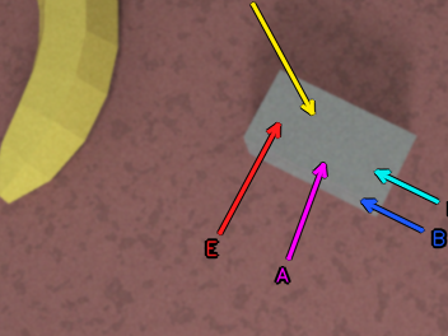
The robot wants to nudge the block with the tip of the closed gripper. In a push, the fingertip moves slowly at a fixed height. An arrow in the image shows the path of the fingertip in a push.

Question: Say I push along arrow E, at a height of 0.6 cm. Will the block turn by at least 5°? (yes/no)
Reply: yes
